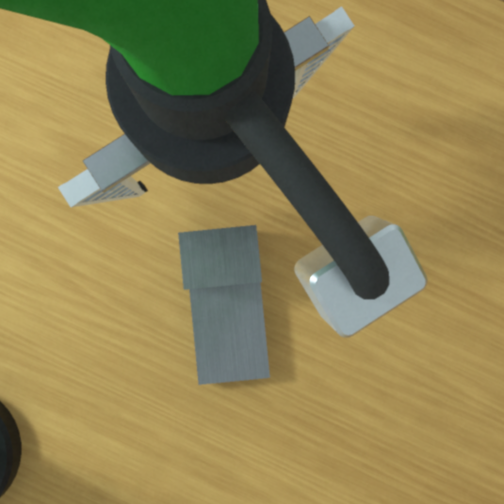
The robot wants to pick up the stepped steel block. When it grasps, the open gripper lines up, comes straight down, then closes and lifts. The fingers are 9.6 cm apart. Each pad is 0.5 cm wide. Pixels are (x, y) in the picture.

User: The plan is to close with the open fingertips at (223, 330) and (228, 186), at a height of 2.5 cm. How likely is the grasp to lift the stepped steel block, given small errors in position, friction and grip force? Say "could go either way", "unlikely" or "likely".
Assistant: likely
